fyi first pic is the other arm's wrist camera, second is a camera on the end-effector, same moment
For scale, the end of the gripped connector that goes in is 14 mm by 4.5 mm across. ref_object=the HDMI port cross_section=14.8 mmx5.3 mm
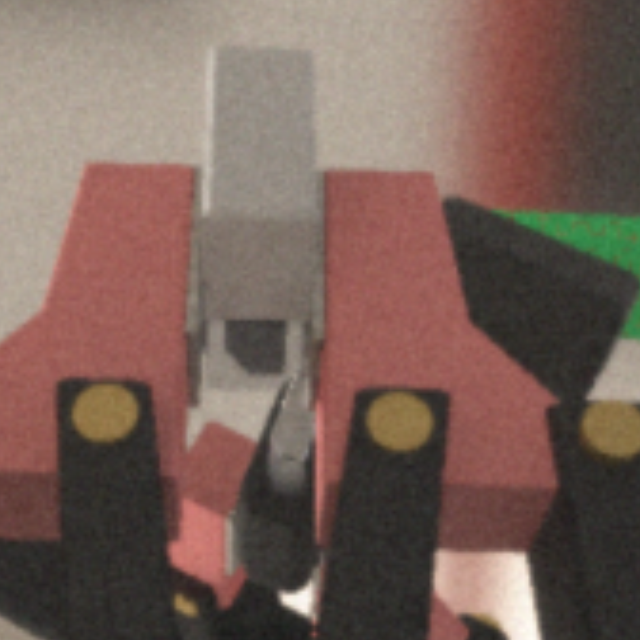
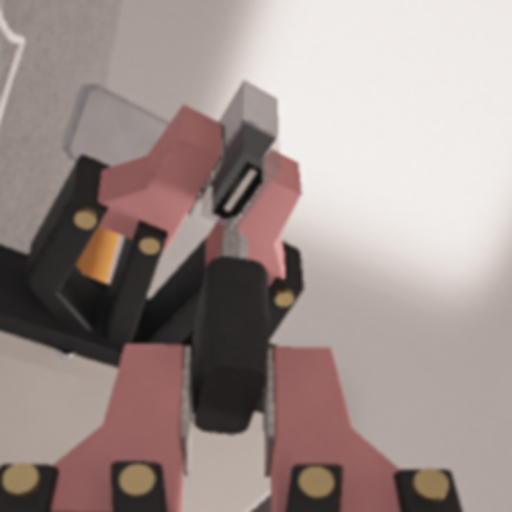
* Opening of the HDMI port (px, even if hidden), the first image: (255, 307)
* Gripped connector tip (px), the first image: (303, 405)
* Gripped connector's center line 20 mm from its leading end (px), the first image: (296, 490)
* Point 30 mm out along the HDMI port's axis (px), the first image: (250, 467)
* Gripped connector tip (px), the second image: (229, 260)
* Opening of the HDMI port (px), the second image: (239, 193)
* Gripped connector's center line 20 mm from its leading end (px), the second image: (228, 350)
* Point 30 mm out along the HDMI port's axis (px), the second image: (239, 303)
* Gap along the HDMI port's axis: 28.1 mm
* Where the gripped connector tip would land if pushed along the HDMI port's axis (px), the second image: (231, 155)
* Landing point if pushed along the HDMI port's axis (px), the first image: (317, 249)

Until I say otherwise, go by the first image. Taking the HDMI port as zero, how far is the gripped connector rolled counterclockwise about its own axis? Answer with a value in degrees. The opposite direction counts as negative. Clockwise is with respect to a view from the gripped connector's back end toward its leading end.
19.0

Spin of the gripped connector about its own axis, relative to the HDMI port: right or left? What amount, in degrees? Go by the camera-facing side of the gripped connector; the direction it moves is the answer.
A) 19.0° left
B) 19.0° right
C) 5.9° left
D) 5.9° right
A

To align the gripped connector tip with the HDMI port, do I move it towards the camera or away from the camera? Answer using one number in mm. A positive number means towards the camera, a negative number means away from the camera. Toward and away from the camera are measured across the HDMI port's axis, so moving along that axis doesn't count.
7.2

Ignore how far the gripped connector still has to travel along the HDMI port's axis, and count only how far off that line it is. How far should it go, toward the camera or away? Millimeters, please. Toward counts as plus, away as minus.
+7.2 mm

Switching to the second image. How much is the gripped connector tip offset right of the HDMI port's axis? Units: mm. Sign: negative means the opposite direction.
-1.8
